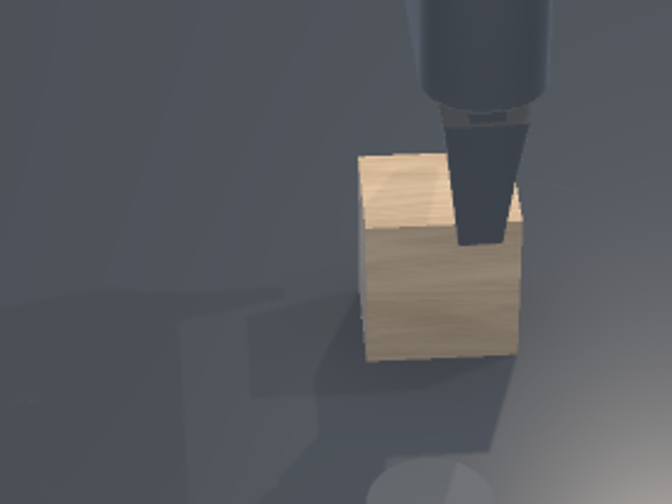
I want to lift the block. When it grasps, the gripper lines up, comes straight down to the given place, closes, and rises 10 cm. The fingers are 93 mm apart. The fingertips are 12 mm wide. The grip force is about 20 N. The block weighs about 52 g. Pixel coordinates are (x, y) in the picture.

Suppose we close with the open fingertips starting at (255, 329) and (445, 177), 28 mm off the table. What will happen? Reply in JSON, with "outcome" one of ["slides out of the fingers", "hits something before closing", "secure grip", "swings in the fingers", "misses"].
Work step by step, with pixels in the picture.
Way in: clear.
The fingers overlap it by 25 mm from their tips.
They meet a corner or a slope.
That's too steep for friction to hold.
Answer: {"outcome": "slides out of the fingers"}
